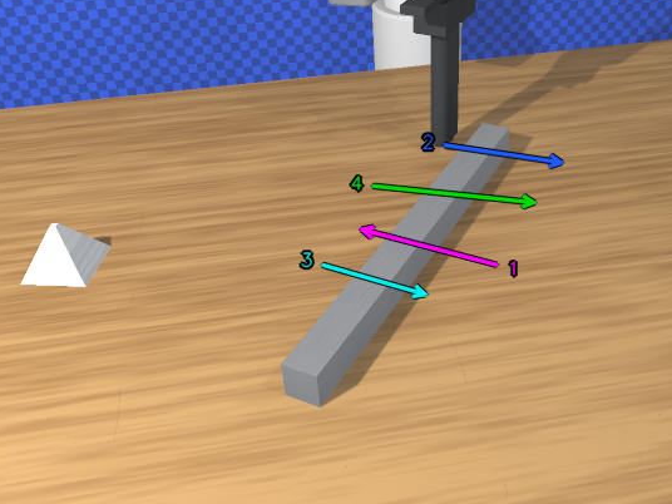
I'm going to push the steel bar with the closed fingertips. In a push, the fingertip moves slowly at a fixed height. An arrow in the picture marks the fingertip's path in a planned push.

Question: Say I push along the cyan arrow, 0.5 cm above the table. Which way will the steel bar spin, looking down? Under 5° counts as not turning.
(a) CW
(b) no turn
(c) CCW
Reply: c
